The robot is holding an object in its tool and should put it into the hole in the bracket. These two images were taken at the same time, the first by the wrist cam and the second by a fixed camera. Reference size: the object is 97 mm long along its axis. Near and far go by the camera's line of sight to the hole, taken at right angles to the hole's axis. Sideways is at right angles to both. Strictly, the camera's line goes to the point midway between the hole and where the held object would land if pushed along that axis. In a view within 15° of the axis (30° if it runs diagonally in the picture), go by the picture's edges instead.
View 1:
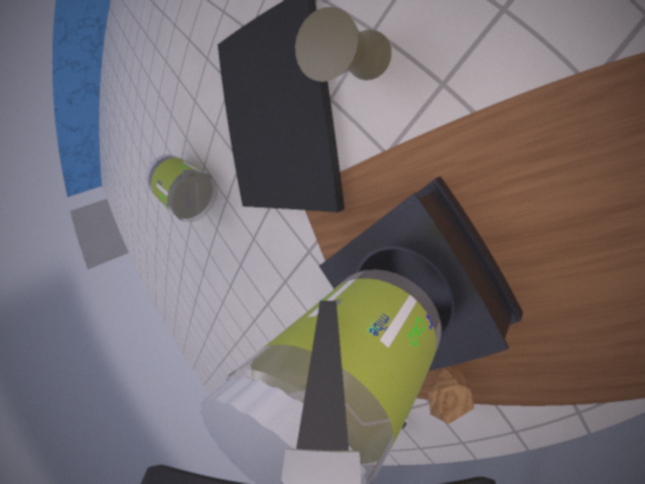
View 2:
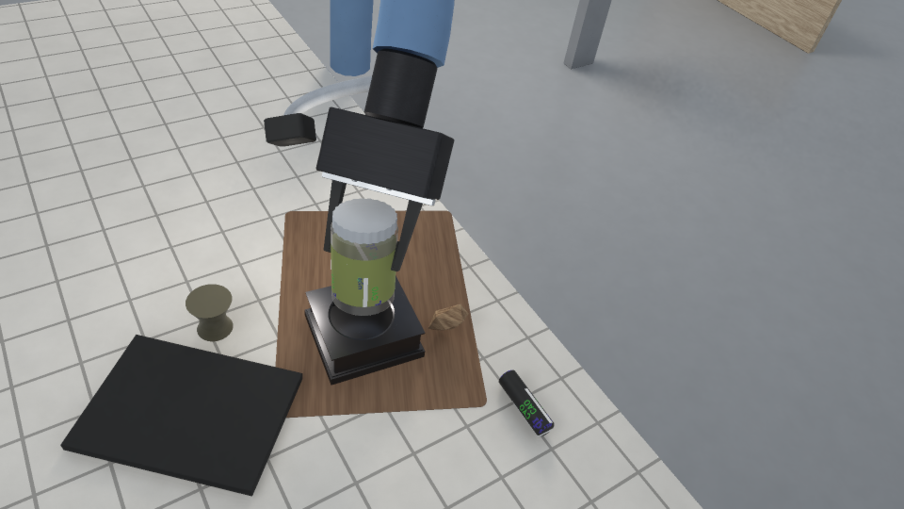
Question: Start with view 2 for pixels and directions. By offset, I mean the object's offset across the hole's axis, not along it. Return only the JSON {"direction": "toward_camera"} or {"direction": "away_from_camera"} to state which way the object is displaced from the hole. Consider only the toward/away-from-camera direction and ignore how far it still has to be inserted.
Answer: {"direction": "away_from_camera"}
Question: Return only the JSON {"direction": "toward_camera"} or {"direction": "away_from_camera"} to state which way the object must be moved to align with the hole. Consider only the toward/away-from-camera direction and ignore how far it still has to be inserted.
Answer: {"direction": "toward_camera"}
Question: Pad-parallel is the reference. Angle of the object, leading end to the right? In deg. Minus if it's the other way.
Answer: 0
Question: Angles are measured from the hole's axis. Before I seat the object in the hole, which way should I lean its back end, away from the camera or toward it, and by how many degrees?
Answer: Toward the camera, by 10 degrees.
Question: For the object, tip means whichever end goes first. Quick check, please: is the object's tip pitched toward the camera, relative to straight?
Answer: Yes
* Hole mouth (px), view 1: (400, 300)
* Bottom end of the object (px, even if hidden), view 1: (384, 322)
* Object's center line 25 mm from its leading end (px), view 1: (364, 349)
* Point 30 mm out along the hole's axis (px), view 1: (373, 327)
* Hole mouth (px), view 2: (361, 313)
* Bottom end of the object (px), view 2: (363, 296)
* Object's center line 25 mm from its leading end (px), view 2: (363, 276)
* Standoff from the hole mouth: 23.5 mm
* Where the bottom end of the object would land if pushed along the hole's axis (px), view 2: (362, 311)
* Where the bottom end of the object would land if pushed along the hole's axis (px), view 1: (404, 301)
